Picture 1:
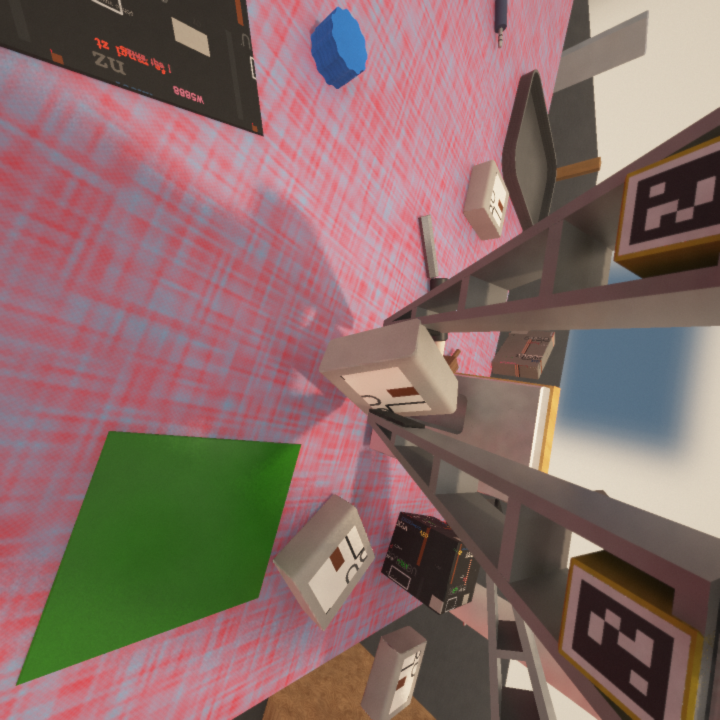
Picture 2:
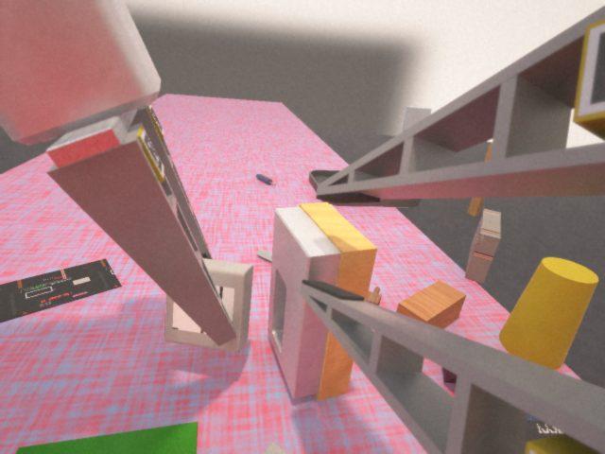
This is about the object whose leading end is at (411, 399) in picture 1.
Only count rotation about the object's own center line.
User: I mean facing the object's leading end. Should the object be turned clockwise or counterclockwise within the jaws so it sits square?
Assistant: Counterclockwise
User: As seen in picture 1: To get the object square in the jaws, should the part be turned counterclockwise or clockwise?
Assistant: Clockwise
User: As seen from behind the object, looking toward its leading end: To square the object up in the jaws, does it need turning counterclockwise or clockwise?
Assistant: Clockwise
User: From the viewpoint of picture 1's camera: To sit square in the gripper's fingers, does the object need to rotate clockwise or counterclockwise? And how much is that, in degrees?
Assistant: Clockwise, 18°
